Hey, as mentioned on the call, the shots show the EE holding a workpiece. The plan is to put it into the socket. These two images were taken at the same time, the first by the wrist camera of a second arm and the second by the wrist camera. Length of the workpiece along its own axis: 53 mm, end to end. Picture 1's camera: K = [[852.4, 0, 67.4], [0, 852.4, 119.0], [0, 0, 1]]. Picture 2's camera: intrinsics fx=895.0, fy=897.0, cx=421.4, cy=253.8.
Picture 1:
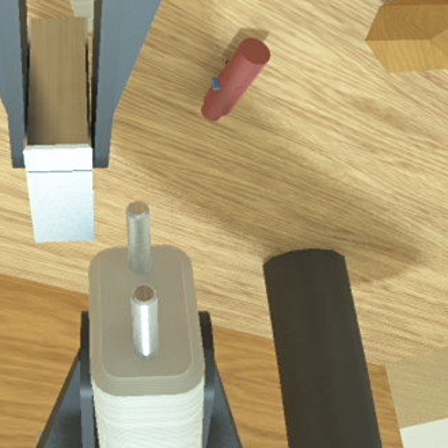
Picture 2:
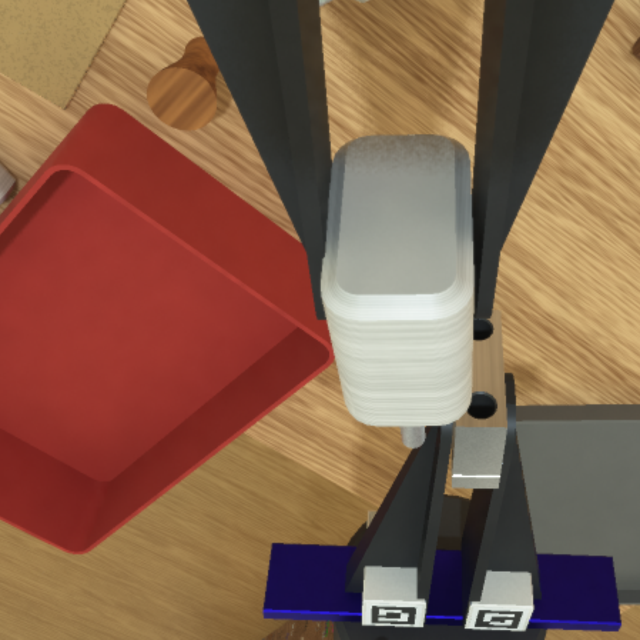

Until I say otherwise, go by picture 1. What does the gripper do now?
Tilt the workpiece's rear end 3 degrees left and 6 degrees farther from the camera, pivoting on its leading end. Move the workpiece 13 mm left and 11 mm farther from the camera. Then push it straight in.
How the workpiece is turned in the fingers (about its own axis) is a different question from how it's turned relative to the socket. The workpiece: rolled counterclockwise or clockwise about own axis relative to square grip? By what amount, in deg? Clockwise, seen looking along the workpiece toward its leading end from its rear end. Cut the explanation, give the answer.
2 degrees clockwise
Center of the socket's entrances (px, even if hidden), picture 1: (64, 173)
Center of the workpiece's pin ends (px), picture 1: (140, 248)
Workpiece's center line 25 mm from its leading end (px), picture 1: (144, 329)
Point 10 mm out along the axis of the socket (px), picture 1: (66, 206)
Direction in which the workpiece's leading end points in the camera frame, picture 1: [-0.09, -0.73, -0.67]
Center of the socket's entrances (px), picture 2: (479, 365)
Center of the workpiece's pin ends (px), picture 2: (414, 391)
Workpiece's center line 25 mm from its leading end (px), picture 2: (407, 319)
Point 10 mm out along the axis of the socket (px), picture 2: (482, 335)
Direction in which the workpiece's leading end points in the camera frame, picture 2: [0.04, 0.60, 0.80]
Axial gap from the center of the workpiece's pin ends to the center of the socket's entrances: 7 mm
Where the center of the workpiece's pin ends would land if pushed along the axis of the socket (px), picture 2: (414, 413)
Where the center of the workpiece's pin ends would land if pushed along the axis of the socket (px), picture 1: (141, 225)
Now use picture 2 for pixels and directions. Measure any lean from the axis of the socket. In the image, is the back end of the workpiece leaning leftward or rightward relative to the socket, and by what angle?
Leftward, 2°
